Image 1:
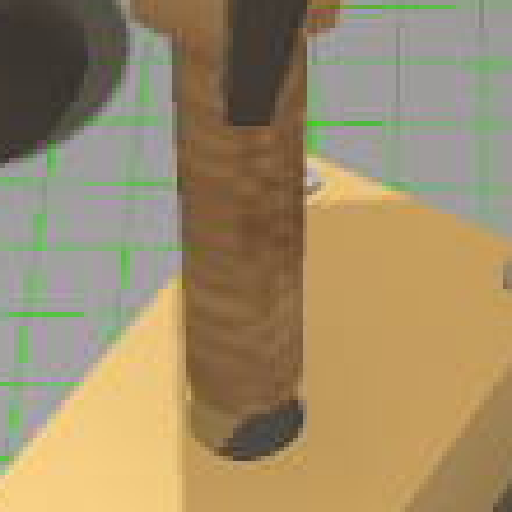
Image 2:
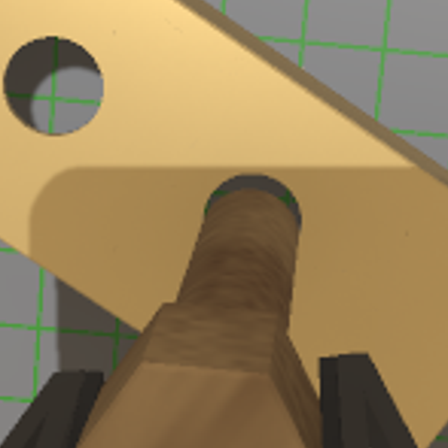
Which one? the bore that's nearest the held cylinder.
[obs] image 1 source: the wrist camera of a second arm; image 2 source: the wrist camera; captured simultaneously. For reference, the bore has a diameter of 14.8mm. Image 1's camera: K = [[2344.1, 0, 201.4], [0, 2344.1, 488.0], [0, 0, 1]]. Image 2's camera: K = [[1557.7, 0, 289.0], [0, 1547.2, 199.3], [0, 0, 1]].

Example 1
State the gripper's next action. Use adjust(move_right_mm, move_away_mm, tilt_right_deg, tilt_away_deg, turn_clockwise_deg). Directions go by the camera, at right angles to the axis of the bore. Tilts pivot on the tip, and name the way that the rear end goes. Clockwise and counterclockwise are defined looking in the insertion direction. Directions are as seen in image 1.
adjust(0.0, 0.0, -1, 2, 0)
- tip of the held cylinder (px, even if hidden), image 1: (244, 379)
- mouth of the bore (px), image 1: (246, 413)
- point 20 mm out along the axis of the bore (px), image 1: (240, 307)
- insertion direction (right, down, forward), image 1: [0.05, 0.60, 0.80]
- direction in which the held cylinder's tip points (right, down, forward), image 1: [0.03, 0.58, 0.82]
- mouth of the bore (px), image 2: (252, 221)
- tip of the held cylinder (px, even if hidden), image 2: (250, 232)
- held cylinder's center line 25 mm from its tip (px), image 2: (238, 284)
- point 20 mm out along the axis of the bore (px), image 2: (247, 256)
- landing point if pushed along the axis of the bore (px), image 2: (251, 221)
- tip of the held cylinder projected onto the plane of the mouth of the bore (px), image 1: (246, 413)
